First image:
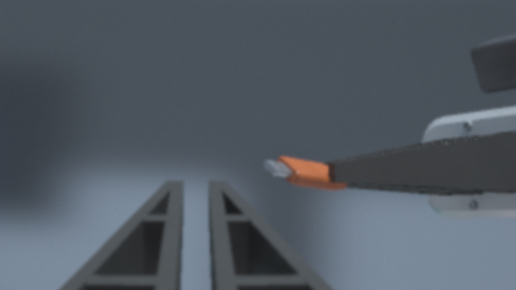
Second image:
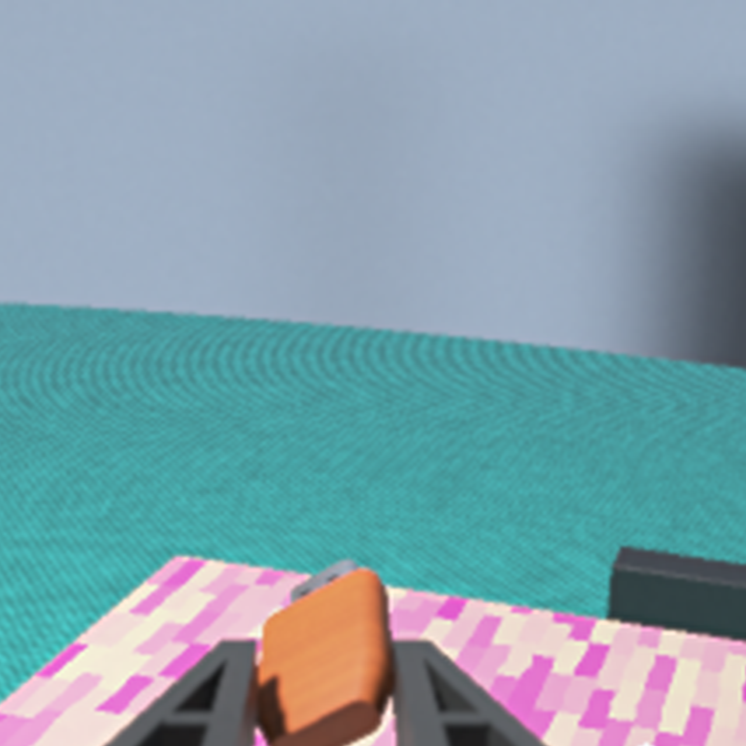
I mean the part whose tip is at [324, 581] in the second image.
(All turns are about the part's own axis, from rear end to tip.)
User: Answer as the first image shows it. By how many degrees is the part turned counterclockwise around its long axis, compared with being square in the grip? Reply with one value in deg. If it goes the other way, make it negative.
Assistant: -31
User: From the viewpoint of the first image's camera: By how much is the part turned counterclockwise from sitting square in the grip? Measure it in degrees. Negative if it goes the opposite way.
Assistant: -31
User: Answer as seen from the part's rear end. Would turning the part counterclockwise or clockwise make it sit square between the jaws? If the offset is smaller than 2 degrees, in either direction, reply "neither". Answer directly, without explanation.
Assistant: Clockwise
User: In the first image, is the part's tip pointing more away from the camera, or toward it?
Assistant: Toward
